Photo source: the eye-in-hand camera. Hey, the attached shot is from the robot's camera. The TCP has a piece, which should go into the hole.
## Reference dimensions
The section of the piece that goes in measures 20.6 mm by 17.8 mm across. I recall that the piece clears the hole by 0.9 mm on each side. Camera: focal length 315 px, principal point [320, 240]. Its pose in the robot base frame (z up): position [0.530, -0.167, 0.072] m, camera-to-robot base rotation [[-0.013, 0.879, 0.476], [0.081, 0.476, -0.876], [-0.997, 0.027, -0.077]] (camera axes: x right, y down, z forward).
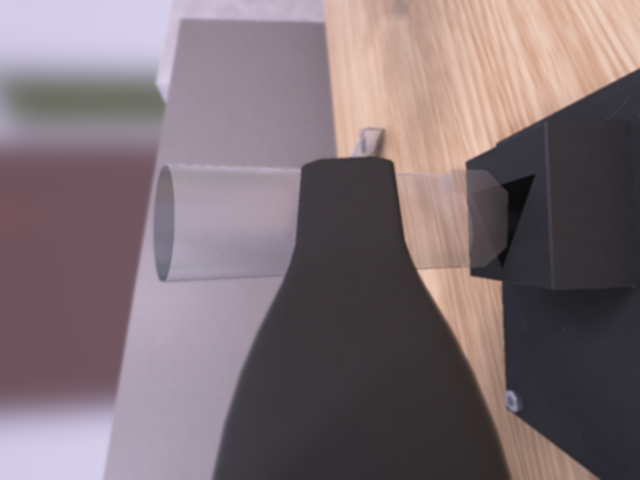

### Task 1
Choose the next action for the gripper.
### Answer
Swing the piece's rear end 10.2 deg away from the camera, pivoting on its leading end. Twist it 26.2 deg clockwise, as seen from its rear end. Move the piece 1.5 mm up in the image and 1.1 mm away from the camera. Then slide it straight in.

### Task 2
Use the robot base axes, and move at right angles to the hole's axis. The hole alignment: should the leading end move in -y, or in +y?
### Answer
-y

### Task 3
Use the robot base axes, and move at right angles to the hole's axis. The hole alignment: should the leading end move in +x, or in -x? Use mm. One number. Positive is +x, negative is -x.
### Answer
-0.9

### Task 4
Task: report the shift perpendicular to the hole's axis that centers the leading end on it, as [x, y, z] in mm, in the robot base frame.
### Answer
[-0.9, -1.7, 0.0]

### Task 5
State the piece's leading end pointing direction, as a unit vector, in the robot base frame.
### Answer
[0.09, -0.15, -0.98]

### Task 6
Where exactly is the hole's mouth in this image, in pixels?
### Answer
[500, 212]

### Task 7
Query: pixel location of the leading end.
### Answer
[495, 219]

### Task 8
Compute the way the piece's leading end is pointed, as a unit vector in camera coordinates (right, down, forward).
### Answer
[0.97, -0.02, 0.25]

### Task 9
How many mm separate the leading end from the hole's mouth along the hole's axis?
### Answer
2.0 mm

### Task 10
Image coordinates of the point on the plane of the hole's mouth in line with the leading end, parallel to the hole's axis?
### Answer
[503, 219]
